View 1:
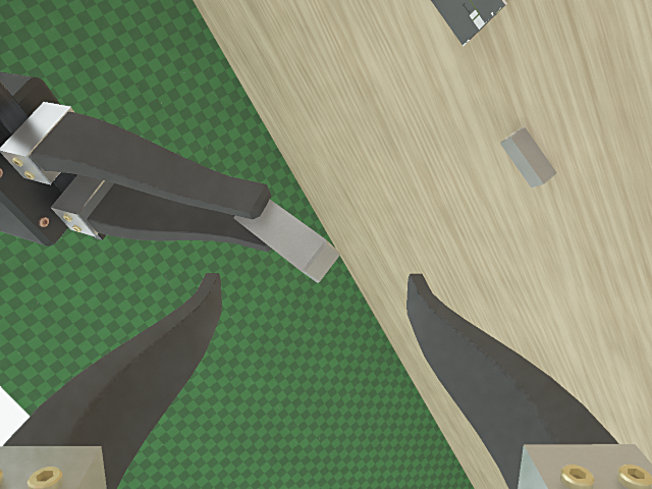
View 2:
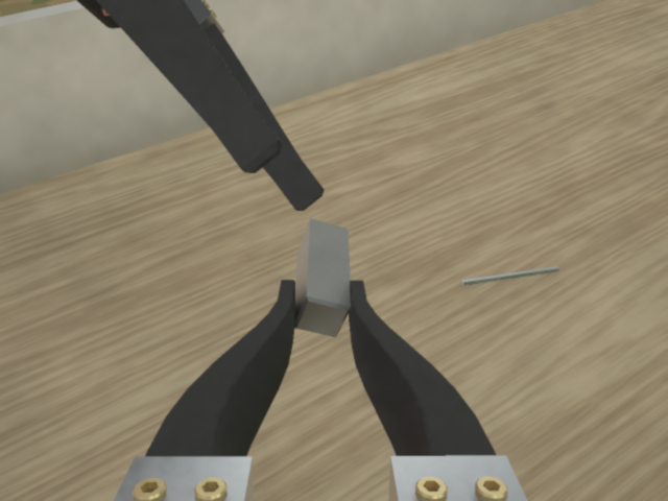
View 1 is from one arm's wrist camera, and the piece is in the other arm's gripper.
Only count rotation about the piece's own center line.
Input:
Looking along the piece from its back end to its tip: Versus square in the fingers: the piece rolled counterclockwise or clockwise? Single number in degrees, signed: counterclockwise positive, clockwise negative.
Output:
-18
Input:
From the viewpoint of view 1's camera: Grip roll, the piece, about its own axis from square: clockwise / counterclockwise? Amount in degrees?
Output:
Counterclockwise, 18°
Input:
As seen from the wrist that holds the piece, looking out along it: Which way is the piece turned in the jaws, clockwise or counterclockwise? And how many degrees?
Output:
Clockwise, 18°
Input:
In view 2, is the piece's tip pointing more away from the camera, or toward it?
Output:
Away
